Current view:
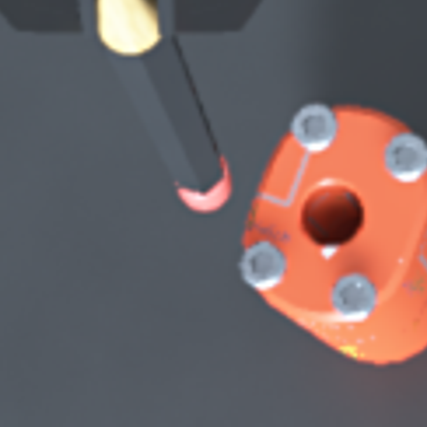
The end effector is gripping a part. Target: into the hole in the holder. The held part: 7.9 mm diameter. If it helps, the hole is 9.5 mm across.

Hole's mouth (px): [331, 214]
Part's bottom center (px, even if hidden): [205, 184]
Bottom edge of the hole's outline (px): [331, 245]
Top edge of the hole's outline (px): [331, 182]
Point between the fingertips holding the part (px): [129, 14]
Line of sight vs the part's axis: 13°
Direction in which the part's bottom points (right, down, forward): [0.10, 0.09, 0.99]
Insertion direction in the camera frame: [0.25, 0.11, 0.96]
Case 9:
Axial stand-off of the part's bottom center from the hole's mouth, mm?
Hard to tell from nearly end-on: roughly 0 to 8 mm. A side view would settle it.
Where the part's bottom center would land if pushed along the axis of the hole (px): [208, 187]
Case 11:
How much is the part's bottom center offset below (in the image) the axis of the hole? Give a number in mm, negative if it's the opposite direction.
-5.2
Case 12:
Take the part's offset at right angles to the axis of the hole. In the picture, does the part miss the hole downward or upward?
It misses upward in the picture.
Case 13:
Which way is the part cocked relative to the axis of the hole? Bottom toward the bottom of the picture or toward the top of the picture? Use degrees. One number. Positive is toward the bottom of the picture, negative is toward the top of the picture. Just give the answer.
-1
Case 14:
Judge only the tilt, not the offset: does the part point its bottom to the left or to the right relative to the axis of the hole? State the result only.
Left
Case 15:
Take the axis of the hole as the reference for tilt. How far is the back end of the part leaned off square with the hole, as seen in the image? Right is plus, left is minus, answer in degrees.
9°
